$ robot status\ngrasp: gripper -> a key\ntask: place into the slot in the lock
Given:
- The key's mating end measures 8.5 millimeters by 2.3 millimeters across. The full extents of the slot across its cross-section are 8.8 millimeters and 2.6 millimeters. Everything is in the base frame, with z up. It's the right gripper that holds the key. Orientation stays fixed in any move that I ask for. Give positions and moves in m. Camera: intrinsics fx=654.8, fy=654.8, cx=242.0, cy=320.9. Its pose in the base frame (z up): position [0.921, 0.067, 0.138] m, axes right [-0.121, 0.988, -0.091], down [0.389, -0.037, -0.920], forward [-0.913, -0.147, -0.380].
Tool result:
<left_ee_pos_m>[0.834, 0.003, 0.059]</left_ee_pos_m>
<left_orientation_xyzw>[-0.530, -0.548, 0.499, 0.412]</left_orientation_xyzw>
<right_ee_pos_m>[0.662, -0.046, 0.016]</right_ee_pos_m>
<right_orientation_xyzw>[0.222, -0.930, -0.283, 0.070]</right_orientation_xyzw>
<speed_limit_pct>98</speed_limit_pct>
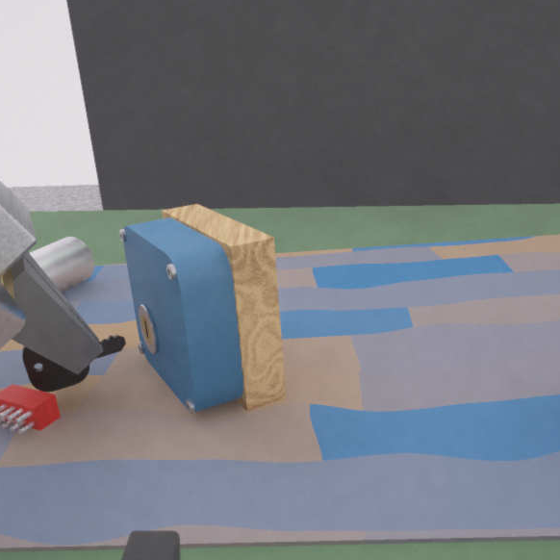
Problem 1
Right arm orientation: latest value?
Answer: [0.222, -0.930, -0.283, 0.070]
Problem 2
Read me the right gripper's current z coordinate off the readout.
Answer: 0.016
